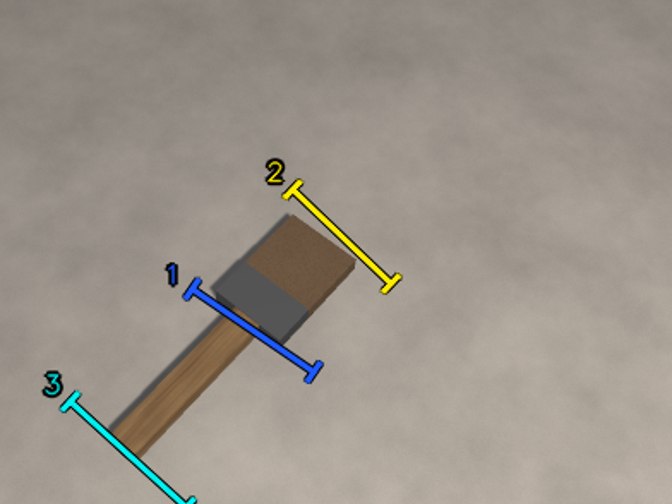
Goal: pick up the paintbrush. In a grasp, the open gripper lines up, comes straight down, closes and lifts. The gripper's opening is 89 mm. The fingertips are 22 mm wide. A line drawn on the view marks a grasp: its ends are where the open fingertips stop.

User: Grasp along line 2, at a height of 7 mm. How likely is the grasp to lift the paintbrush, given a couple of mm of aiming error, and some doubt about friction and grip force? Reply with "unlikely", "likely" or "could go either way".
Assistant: unlikely
